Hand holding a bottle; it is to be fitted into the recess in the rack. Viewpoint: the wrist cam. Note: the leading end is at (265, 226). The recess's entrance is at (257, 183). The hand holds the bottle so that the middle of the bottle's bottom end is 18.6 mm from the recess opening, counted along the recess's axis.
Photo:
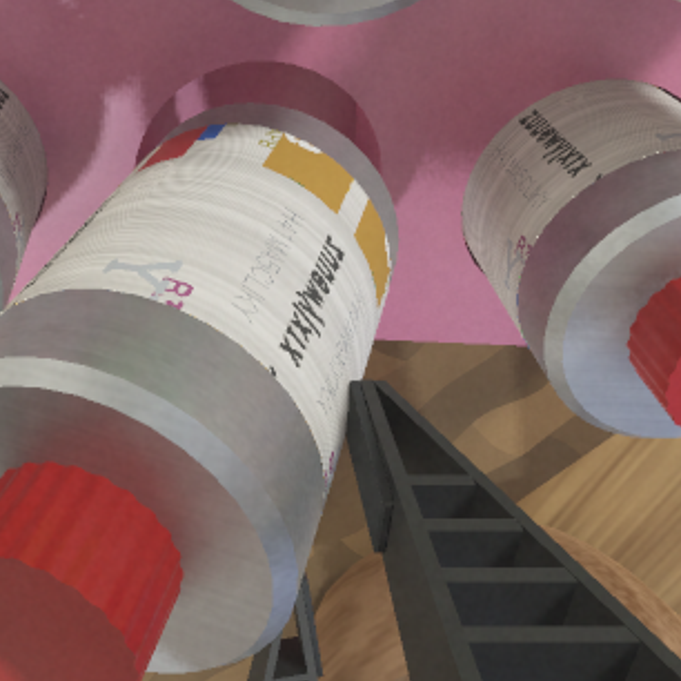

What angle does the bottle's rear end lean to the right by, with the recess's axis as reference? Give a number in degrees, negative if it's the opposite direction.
-20

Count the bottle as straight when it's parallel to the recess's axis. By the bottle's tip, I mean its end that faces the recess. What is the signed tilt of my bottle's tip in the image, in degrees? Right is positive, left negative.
20°

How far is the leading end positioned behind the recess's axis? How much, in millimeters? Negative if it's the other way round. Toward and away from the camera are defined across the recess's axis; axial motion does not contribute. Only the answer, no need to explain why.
-0.3
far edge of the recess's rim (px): (275, 286)
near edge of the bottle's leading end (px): (245, 110)
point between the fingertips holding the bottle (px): (139, 403)
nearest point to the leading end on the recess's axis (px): (265, 227)
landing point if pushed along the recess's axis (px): (257, 182)
